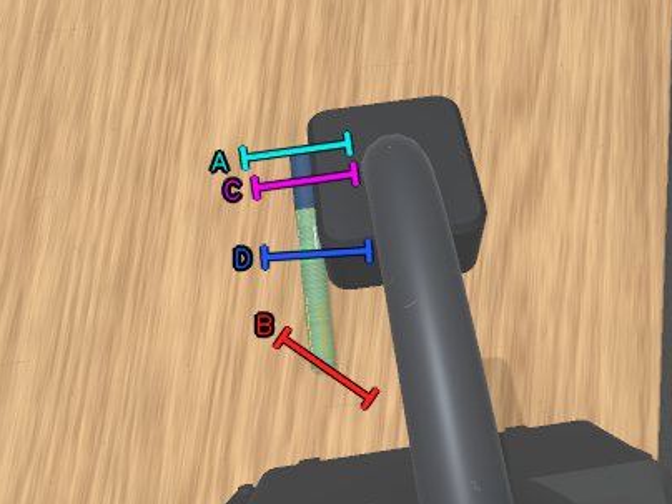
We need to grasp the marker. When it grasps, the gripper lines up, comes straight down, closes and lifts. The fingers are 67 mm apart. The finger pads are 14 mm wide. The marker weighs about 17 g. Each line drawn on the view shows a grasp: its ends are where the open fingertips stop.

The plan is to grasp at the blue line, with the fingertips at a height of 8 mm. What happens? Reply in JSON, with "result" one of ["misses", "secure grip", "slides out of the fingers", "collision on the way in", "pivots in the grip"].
{"result": "secure grip"}
